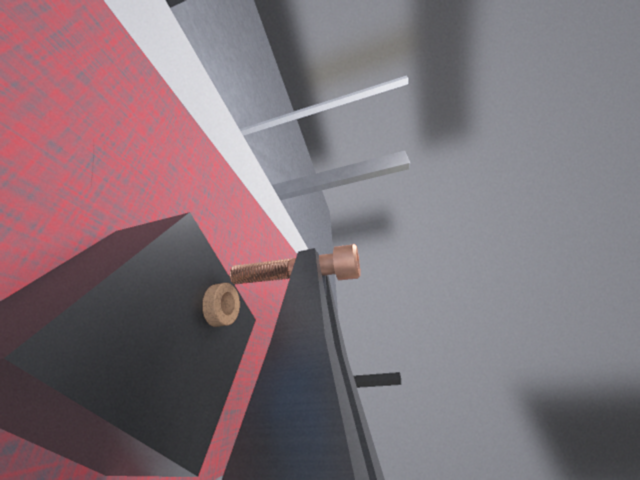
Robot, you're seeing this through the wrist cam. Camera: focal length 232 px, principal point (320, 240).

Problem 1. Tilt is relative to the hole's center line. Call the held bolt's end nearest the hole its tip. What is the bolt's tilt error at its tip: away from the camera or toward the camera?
The tip is off by 2° away from the camera.

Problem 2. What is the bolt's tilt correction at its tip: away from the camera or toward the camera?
The tip needs 2° toward the camera.

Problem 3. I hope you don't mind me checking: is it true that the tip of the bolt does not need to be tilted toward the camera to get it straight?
No

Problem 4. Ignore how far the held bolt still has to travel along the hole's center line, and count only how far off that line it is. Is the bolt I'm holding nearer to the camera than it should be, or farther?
It's farther than it should be.

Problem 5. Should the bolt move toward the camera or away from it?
toward

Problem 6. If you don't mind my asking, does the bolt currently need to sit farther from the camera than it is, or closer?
closer

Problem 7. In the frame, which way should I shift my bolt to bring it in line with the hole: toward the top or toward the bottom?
bottom

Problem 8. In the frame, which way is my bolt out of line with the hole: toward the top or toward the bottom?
top

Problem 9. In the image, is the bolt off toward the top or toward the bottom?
Top

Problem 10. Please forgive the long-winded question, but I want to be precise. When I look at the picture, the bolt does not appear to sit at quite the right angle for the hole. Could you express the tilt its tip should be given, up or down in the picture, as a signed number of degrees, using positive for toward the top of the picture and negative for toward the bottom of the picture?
-4°
